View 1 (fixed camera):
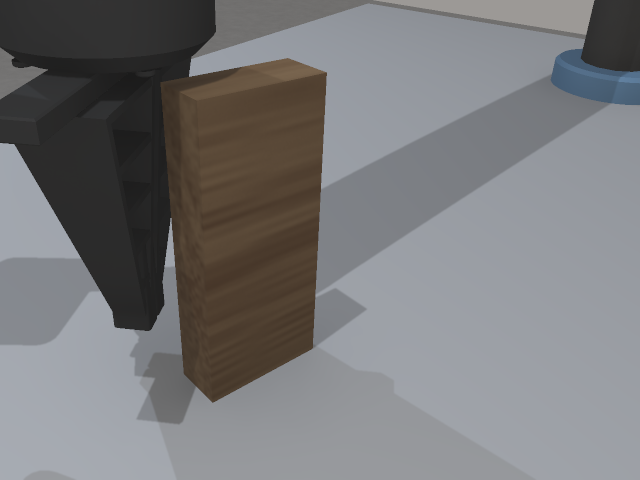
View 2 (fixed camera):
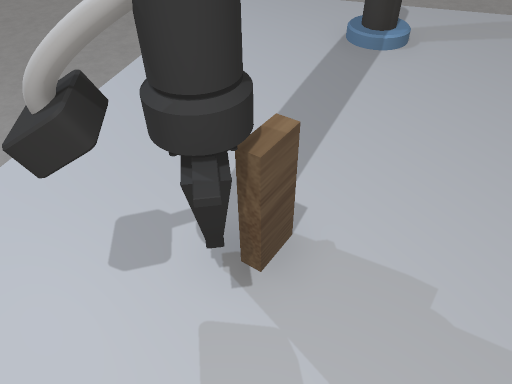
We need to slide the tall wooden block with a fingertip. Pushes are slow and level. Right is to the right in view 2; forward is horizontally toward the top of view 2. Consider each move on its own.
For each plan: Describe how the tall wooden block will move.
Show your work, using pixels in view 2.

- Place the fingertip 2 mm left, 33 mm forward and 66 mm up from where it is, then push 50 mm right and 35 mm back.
Center of mass: (268, 197)
Path: (207, 136) to (284, 168)
The push is 82 mm up, and the edge of the base is 9 mm past the center of mass.
Tipping takes table friction over about 0.1, and most tables have more.
Answer: It starts to tip over.

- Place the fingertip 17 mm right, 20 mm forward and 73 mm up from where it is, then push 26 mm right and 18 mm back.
Center of mass: (268, 197)
Path: (234, 139) to (276, 156)
The push is 88 mm up, and the edge of the base is 9 mm past the center of mass.
Tipping takes table friction over about 0.1, and most tables have more.
Answer: It starts to tip over.
